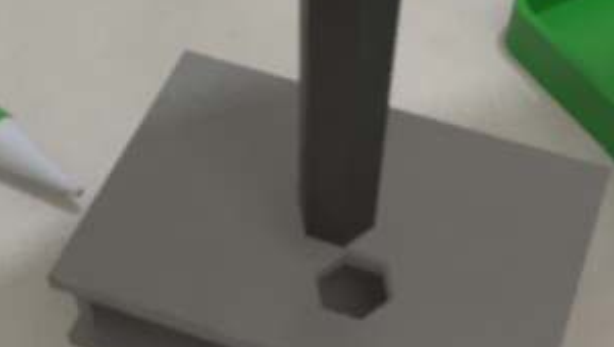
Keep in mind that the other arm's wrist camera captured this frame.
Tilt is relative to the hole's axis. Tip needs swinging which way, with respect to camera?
Toward the camera.
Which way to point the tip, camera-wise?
Toward the camera.
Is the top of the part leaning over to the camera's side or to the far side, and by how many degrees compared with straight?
To the camera's side, 2 degrees.
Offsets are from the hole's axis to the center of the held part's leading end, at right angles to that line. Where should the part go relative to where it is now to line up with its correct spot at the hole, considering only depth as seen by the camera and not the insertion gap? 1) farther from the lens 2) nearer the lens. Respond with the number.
2
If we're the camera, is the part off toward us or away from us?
away from us
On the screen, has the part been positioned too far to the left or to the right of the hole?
It has been positioned too far to the left.
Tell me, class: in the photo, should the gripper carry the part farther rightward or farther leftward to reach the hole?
It should carry it farther rightward.
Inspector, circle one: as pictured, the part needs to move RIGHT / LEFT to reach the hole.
Right
